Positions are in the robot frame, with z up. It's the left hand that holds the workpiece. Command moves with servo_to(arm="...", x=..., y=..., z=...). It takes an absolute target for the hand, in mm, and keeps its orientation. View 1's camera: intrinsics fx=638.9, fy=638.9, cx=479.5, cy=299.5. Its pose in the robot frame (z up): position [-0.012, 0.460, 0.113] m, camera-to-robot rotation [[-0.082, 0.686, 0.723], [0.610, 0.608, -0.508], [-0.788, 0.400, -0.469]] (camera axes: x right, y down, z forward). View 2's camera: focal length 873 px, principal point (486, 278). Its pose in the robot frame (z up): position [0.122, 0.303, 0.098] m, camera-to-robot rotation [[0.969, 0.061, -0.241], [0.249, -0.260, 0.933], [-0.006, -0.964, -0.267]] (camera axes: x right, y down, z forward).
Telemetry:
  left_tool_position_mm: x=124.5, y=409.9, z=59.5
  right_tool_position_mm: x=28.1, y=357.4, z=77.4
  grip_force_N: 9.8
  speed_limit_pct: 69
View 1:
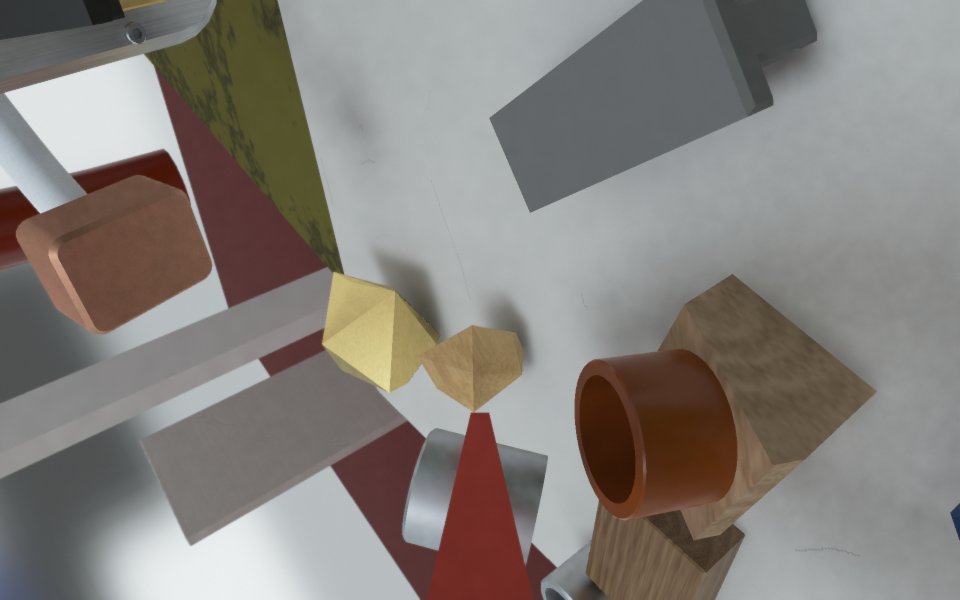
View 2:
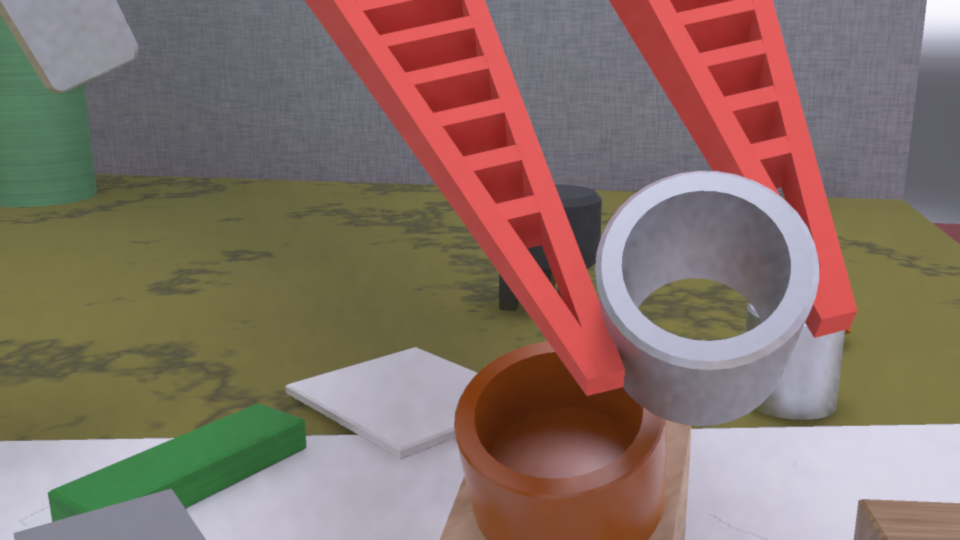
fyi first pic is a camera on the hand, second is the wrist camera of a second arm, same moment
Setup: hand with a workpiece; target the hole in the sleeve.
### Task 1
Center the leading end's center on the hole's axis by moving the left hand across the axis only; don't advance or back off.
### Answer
servo_to(arm="left", x=104.0, y=406.3, z=57.2)
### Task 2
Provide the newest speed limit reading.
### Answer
69%
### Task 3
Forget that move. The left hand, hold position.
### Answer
servo_to(arm="left", x=124.5, y=409.9, z=59.5)
